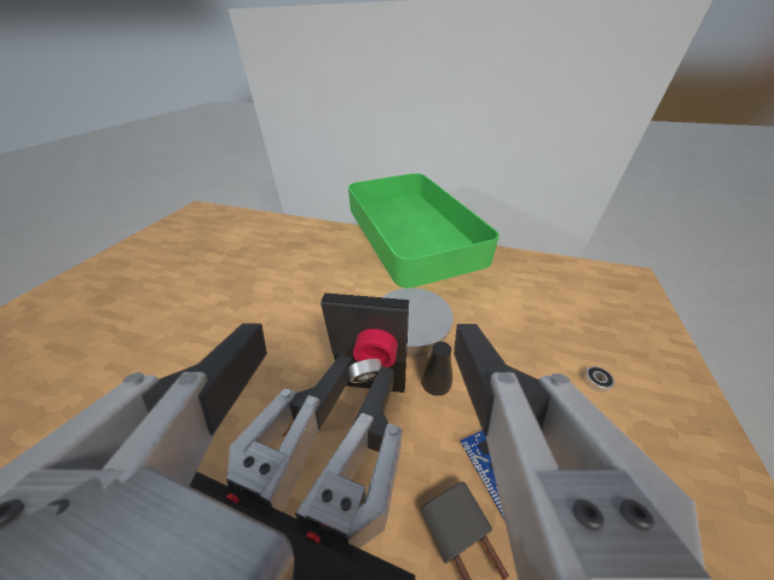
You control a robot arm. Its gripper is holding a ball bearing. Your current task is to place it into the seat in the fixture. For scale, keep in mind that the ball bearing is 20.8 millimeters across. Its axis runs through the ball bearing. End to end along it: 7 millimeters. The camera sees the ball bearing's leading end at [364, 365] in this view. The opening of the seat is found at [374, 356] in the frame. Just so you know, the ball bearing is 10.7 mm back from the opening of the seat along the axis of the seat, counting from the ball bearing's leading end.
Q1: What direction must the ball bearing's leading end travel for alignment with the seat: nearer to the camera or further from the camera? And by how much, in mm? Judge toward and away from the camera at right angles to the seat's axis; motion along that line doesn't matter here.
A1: Further, 4.2 mm
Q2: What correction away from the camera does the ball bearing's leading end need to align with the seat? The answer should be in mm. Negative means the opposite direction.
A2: 4.2
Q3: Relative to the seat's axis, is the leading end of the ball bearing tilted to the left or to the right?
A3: Left
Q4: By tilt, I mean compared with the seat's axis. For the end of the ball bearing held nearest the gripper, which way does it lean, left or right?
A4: right
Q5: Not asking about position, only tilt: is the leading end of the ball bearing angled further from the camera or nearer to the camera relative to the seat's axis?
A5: Nearer
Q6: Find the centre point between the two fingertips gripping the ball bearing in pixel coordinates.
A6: [366, 370]
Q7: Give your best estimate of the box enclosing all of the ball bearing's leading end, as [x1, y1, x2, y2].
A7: [347, 358, 380, 371]
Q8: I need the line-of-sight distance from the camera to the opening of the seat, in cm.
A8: 19.6 cm
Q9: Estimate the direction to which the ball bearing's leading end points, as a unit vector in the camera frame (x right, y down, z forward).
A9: [-0.26, -0.84, 0.48]
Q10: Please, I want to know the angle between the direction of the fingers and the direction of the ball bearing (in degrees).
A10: 44 deg
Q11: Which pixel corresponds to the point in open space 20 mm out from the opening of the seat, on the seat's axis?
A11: [368, 384]
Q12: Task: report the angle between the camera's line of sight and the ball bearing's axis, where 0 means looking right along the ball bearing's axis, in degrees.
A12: 74 deg
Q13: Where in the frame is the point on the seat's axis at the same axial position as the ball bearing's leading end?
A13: [371, 370]
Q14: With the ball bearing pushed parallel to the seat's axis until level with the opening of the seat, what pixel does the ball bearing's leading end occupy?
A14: [367, 351]
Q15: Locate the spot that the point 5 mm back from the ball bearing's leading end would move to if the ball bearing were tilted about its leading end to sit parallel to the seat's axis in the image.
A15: [362, 372]
